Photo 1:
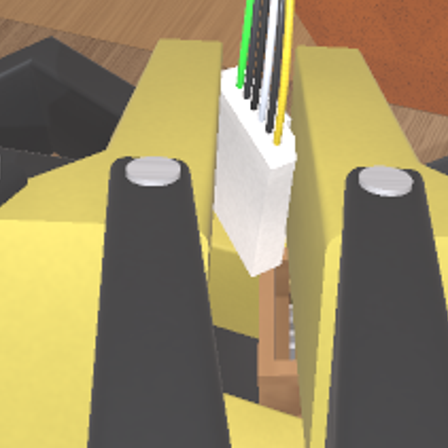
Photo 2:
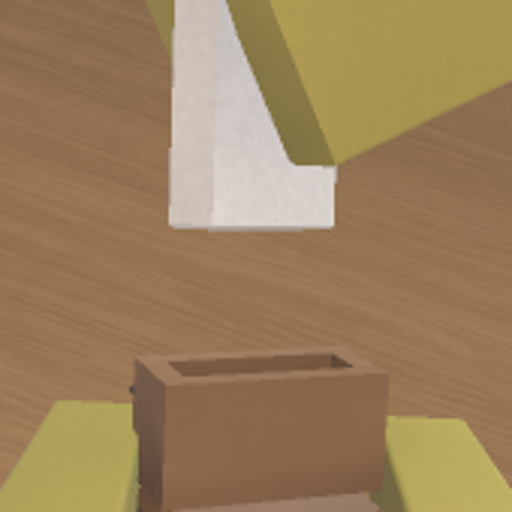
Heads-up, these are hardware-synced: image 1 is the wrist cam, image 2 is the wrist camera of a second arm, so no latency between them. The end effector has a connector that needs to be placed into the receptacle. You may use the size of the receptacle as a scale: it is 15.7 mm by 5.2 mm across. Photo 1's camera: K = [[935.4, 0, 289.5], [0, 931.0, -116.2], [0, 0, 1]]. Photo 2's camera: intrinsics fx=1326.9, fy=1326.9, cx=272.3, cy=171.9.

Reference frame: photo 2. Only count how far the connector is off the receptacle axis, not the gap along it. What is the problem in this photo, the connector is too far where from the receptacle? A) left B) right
A
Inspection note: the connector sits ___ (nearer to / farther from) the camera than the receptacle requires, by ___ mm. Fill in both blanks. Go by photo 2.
Nearer to, 7.9 mm
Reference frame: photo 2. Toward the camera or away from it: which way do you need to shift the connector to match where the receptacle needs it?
Away
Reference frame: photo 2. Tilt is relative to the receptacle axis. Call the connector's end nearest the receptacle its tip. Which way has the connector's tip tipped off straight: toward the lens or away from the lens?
Toward the lens, by 7.4°.
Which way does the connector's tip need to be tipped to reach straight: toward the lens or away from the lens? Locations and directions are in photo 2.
Away from the lens, by 7.4°.
